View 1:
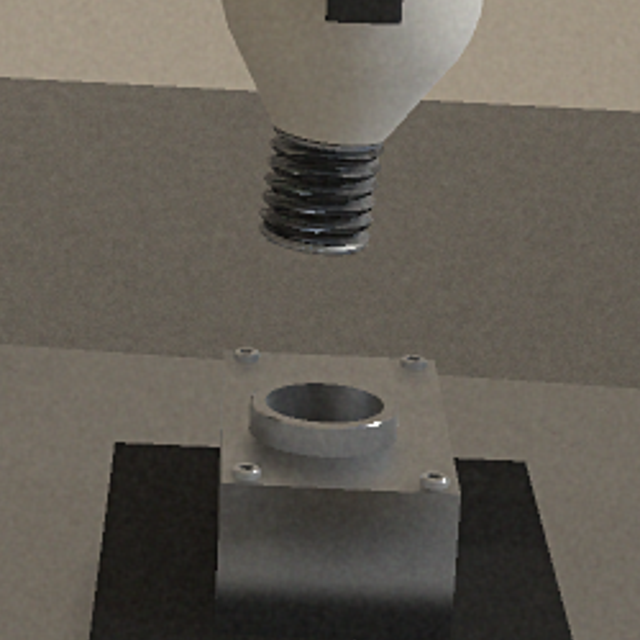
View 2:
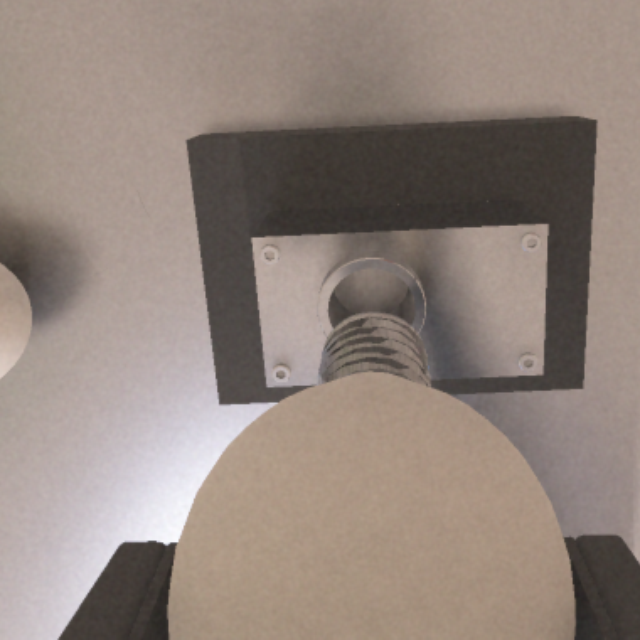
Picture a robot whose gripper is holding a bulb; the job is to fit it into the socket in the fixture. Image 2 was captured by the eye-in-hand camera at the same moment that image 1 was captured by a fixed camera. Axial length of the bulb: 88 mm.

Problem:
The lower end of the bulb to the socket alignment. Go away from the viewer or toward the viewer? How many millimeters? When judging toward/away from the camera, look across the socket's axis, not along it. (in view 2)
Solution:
4.7 mm away

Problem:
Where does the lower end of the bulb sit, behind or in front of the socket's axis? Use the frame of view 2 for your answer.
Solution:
In front

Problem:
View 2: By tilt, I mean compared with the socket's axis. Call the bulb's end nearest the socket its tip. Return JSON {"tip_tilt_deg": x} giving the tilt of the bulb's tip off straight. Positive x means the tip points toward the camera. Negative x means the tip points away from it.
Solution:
{"tip_tilt_deg": 5}

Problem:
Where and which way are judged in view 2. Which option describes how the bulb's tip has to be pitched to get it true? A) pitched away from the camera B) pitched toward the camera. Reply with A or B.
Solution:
A

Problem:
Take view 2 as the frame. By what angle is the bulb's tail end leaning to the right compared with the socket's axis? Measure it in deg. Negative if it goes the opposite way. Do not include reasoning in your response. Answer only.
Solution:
-1

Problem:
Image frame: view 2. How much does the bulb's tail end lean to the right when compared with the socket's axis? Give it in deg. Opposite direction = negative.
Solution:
-1

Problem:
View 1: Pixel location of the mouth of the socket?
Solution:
[324, 402]

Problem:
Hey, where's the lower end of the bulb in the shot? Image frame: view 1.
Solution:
[312, 238]

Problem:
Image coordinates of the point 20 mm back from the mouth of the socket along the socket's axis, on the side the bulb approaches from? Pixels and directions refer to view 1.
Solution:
[329, 320]

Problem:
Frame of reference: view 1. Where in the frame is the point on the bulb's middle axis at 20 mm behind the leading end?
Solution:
[325, 153]

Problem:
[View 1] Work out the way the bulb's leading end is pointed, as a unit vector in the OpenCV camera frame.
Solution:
[-0.10, 0.94, 0.34]

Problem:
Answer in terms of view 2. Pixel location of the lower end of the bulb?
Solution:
[374, 355]

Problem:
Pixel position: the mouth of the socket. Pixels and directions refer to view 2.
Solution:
[371, 310]

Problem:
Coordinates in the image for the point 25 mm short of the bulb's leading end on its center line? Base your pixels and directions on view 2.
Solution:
[373, 422]

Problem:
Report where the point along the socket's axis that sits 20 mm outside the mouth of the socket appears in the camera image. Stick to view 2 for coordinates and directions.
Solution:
[372, 338]

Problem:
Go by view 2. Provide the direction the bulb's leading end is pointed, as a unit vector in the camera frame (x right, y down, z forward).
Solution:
[0.02, -0.34, 0.94]

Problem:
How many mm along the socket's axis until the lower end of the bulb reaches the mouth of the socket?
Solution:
39.2 mm

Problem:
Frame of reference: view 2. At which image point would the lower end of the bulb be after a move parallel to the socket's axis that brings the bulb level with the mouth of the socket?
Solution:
[371, 295]

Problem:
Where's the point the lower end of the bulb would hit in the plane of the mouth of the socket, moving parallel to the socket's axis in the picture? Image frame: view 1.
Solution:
[303, 401]

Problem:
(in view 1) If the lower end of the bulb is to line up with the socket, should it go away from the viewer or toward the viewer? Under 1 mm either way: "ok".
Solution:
ok

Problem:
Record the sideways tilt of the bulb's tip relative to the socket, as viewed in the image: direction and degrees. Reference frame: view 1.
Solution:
Left, 5°

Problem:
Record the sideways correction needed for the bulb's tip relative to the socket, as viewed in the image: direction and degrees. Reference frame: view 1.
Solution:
Right, 5°

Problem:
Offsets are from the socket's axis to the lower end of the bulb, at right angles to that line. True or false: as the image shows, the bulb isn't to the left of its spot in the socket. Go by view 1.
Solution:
False

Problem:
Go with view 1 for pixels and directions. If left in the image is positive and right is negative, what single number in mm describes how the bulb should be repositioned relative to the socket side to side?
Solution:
-4.7 mm
